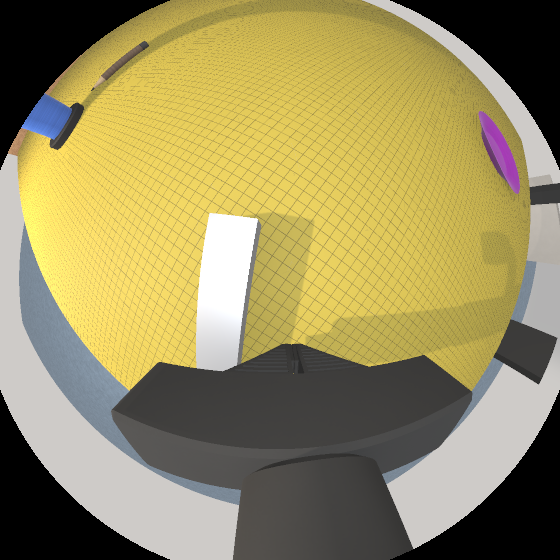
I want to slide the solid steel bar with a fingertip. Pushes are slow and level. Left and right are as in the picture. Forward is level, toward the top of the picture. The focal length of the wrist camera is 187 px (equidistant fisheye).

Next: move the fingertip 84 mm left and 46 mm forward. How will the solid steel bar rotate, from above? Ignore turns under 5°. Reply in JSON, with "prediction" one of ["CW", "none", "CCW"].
{"prediction": "CCW"}

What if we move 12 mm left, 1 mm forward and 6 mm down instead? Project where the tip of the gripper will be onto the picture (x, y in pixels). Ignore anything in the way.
(273, 344)

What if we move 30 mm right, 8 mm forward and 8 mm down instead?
(331, 332)

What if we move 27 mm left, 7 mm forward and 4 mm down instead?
(252, 338)

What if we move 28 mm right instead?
(331, 348)

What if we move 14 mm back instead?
(291, 366)

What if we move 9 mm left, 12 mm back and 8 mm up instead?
(278, 371)
